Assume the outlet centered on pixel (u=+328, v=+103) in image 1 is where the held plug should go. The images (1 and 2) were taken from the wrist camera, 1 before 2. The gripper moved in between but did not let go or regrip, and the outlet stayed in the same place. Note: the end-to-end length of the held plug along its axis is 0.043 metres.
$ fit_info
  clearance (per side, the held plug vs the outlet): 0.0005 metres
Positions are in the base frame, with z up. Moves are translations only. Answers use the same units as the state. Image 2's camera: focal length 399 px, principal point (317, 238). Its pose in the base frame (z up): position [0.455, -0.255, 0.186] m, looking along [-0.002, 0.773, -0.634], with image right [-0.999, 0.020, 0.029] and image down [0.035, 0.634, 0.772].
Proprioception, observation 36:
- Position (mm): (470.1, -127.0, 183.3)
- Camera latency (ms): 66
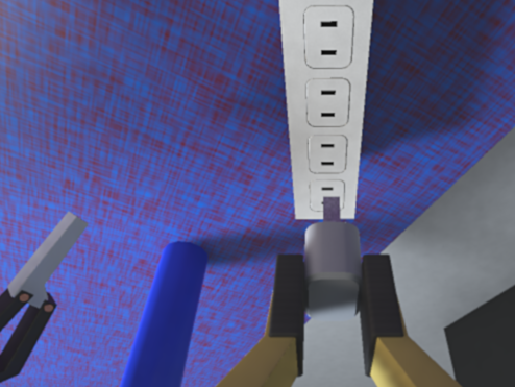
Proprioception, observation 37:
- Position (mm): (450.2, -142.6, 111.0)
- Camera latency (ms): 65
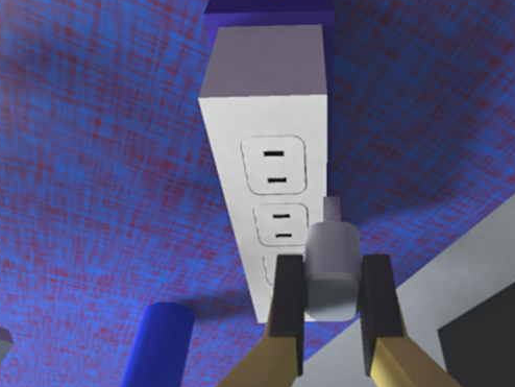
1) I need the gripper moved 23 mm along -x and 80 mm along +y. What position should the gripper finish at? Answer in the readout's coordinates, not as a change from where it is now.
(427.2, -62.6, 111.0)
